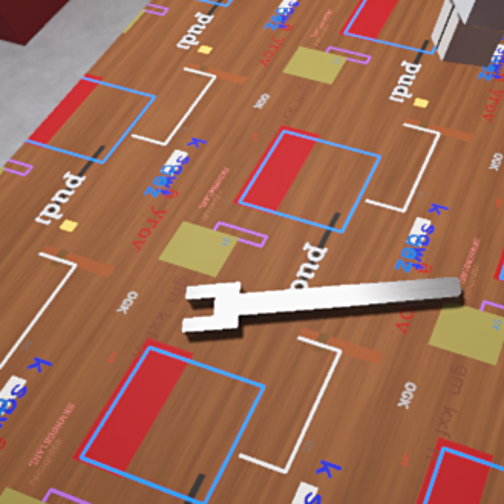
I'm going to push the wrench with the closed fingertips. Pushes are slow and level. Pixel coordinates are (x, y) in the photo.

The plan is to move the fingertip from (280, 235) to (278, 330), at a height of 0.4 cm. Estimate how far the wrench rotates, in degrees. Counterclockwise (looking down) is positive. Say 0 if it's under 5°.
20
